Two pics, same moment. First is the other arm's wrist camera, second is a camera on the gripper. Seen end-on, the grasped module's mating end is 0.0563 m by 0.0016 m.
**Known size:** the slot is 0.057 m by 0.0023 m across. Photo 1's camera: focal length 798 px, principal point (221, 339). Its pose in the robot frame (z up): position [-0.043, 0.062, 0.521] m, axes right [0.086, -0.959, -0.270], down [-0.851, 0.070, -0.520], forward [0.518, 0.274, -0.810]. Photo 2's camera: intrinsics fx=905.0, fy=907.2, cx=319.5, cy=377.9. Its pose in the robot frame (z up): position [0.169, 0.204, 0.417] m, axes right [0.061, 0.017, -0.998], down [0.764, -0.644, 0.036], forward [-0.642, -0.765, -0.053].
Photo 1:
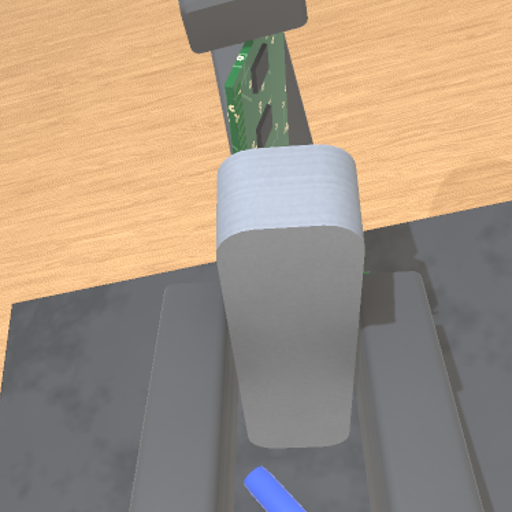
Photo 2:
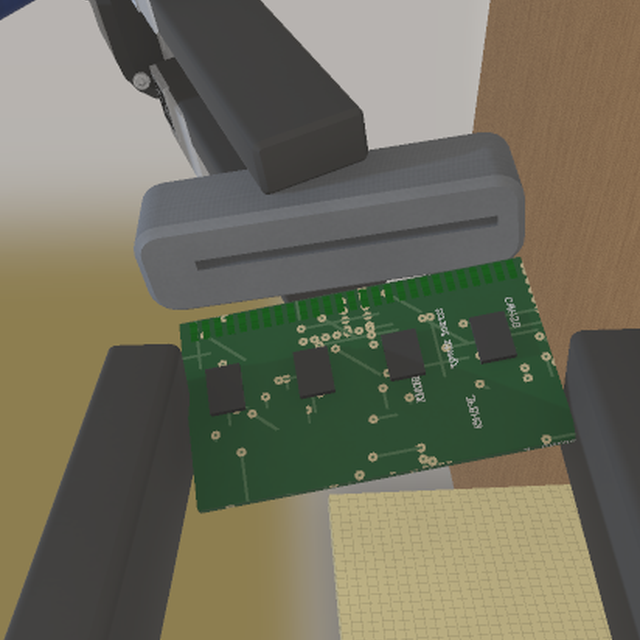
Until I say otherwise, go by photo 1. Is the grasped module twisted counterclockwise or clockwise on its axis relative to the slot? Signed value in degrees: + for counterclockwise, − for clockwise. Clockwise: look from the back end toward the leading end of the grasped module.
-1
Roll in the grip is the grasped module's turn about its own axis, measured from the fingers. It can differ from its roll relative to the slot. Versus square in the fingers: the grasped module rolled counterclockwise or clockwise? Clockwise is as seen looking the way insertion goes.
Counterclockwise
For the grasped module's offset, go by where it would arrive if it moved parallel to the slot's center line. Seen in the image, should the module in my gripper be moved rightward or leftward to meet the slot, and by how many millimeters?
Rightward, 8 mm
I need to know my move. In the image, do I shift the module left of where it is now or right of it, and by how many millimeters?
Right of it, 8 mm
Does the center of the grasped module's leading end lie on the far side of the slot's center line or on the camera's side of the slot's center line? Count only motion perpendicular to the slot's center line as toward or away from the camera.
Far side
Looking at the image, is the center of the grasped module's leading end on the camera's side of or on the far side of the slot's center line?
Far side
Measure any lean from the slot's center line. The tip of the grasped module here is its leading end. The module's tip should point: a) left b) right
b
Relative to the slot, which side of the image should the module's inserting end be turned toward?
Right
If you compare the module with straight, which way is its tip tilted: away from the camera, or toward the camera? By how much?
Toward the camera, 4 degrees
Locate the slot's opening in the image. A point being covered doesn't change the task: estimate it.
(285, 295)
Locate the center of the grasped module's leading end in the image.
(242, 203)
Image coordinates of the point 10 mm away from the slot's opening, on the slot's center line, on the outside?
(283, 252)
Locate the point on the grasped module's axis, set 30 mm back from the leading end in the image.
(280, 108)
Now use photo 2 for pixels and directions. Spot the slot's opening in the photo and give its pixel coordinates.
(344, 243)
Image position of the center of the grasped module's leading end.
(349, 292)
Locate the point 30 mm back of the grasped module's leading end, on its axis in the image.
(383, 460)
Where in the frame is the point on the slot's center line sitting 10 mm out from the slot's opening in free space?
(347, 277)
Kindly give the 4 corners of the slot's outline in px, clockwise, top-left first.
(195, 261), (497, 215), (497, 225), (198, 270)
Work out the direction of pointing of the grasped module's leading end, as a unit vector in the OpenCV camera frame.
[-0.16, -0.87, 0.47]
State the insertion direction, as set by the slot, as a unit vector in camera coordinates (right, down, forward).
[-0.03, -0.71, 0.70]
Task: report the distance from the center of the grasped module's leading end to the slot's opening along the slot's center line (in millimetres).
23 mm
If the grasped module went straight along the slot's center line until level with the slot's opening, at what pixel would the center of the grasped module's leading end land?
(341, 208)
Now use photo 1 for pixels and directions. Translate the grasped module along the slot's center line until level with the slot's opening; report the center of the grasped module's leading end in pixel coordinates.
(242, 299)
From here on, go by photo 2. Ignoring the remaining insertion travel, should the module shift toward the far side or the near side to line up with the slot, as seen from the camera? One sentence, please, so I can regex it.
It should shift toward the far side.
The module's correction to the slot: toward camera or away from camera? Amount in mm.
Away from camera, 8 mm.
